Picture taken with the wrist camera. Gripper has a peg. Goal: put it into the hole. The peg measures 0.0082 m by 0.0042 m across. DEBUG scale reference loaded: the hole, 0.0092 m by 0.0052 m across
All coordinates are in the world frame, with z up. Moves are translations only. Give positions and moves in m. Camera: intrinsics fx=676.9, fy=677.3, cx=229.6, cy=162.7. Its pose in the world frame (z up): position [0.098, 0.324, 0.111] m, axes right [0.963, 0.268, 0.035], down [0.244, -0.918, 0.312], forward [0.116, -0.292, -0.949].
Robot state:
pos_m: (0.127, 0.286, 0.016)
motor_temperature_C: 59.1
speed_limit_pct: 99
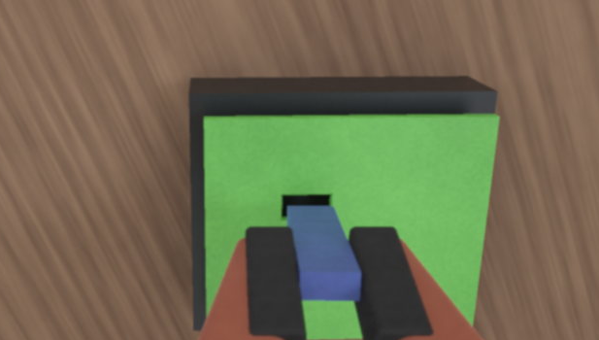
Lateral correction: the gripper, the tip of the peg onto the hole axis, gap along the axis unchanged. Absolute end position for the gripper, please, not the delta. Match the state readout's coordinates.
(0.127, 0.286, 0.016)

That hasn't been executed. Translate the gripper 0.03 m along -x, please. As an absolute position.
(0.097, 0.286, 0.016)
